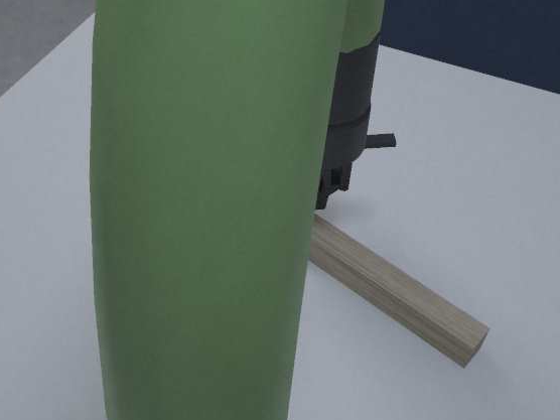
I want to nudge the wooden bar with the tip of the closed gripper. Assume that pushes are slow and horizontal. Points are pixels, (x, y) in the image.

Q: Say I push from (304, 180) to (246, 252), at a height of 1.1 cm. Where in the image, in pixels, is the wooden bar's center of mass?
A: (364, 272)

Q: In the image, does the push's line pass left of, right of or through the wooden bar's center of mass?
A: Left of it

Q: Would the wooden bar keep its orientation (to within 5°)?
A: No.
